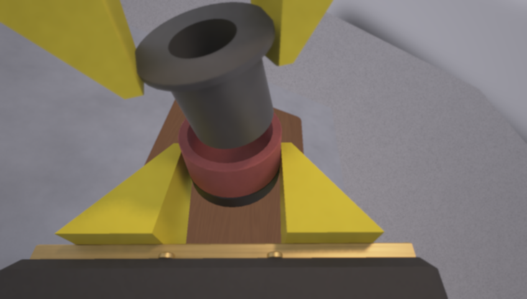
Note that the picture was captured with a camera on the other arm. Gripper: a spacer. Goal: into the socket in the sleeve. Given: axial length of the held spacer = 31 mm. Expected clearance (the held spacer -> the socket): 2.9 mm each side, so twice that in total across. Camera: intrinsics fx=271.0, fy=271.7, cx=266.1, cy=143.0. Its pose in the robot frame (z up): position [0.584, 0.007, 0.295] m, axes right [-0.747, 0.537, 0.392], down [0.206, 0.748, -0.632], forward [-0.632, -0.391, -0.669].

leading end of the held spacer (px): [233, 116]
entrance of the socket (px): [230, 129]
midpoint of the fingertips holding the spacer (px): [209, 70]
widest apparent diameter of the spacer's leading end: 82 px
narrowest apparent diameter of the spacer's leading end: 55 px
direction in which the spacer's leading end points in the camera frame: [0.18, 0.62, 0.76]
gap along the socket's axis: 13 mm
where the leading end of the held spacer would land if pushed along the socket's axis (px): [236, 141]
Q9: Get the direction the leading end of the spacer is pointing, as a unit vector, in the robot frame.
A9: [-0.49, 0.26, -0.83]
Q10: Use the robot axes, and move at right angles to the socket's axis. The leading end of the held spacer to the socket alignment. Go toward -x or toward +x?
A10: -x
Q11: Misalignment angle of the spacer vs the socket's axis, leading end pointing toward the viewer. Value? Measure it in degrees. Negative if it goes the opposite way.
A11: -1
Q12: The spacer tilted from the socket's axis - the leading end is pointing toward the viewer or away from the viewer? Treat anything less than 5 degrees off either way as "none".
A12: none
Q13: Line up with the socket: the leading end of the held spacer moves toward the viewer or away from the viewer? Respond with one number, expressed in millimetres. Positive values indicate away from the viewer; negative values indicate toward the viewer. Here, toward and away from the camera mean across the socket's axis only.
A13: 7
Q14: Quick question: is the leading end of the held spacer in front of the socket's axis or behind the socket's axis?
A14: in front
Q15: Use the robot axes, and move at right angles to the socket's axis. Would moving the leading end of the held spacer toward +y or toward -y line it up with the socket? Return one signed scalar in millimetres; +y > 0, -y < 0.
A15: -7
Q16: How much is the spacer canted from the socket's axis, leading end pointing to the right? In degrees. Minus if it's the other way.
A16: 11
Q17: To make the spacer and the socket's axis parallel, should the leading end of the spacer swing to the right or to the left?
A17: left
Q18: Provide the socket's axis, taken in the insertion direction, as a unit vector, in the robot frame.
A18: [-0.33, 0.21, -0.92]
